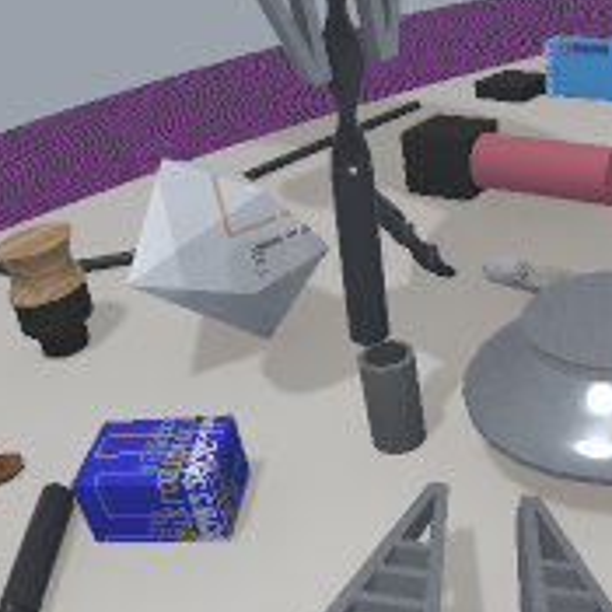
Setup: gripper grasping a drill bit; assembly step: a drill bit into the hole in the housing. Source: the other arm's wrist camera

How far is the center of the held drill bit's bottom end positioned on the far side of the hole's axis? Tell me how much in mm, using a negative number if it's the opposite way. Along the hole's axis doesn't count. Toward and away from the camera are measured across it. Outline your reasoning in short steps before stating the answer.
Leading end at [370, 339], hole at [385, 354]
Gap along the axis ≈ 6.8 mm
Pushed straight in, it lands at [374, 364]
Its miss has a component of 7.9 px nearer to the camera
Scale that way ≈ 2.23 px/mm
Offset = 7.9 / 2.23 = 3.5 mm
So: -3.5
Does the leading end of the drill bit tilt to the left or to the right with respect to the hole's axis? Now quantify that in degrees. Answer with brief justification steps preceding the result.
Leading end at [370, 339]
50 mm back along its center line: [347, 121]
If it were straight, that would be at [337, 130]
The difference has a component of 11.0 px to the right
At about 4.8 px/mm, that's 11.0 / 4.8 = 2.3 mm
Its upper end leans asin(2.3 / 50) = 3° that way, so its leading end points to the left
So: Left, 3°
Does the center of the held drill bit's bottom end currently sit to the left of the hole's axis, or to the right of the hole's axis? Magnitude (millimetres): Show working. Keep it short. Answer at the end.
Leading end at [370, 339], hole at [385, 354]
Gap along the axis ≈ 6.8 mm
Pushed straight in, it lands at [374, 364]
Its miss has a component of 12.4 px to the left
Scale that way ≈ 4.25 px/mm
Offset = 12.4 / 4.25 = 2.9 mm
So: Left, 2.9 mm
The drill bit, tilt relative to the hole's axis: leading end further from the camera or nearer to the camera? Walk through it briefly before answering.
If it were straight, the drill bit would be seen about 60° from end-on
It's seen about 68° from end-on
Its upper end leans 68 - 60 = 8° further from the camera, so its leading end points nearer to the camera
So: Nearer
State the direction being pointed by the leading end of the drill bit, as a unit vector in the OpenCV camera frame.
[0.06, 0.92, 0.39]
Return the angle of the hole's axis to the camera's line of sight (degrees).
59°
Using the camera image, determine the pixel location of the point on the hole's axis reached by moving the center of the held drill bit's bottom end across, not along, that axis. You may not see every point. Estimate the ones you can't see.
[381, 329]
